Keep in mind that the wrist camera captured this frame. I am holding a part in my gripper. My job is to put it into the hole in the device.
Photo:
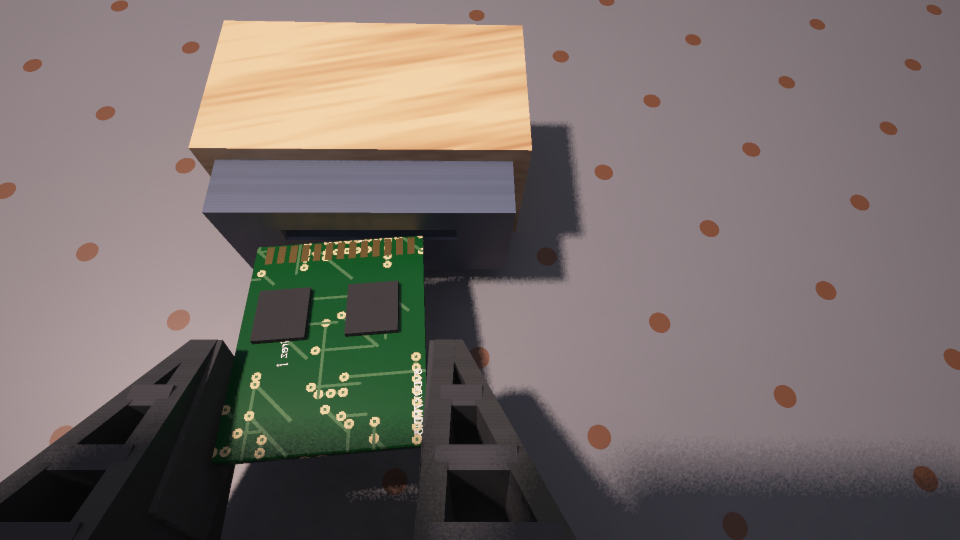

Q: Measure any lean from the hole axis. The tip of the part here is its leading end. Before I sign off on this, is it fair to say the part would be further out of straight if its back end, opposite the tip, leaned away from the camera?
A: No
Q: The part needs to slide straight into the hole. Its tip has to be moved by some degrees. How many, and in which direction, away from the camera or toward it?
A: 11 degrees, toward the camera.
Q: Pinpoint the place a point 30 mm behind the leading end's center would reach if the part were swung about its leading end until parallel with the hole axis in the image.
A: (322, 420)
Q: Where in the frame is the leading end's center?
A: (342, 243)
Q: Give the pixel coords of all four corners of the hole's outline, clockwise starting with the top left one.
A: (283, 231), (456, 231), (456, 238), (288, 239)
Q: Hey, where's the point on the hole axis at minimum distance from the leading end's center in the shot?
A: (371, 240)
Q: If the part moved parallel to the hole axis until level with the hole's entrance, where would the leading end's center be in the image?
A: (342, 237)
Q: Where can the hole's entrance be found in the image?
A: (371, 235)
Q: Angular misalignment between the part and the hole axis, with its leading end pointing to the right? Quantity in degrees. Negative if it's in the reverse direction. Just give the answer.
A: -1
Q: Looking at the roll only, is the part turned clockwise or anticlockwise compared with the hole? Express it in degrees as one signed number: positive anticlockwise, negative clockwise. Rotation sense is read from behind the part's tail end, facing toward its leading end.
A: 2
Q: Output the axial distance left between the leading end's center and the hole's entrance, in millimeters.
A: 1.2 mm
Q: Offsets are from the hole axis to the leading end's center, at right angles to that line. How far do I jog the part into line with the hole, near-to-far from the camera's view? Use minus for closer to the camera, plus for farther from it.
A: -2.1 mm
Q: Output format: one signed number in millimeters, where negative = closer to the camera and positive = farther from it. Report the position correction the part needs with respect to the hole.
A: -2.1
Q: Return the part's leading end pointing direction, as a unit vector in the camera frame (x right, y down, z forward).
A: [-0.08, -0.81, 0.58]
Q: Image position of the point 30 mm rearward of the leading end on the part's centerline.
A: (326, 410)
